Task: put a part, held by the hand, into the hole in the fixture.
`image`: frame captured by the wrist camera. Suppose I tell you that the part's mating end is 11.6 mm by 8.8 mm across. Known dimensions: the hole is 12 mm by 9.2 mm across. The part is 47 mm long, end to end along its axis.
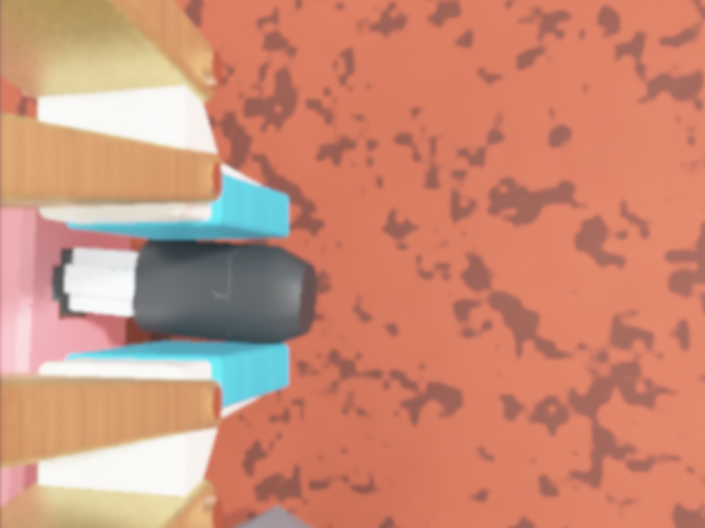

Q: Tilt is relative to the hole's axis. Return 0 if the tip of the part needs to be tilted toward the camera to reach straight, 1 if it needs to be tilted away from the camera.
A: 1
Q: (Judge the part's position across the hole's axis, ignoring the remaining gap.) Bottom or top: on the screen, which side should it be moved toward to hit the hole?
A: bottom
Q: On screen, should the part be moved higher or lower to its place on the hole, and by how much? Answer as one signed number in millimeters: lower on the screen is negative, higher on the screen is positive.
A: -1.1 mm
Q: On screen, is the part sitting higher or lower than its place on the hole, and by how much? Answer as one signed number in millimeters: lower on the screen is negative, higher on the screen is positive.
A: +1.1 mm
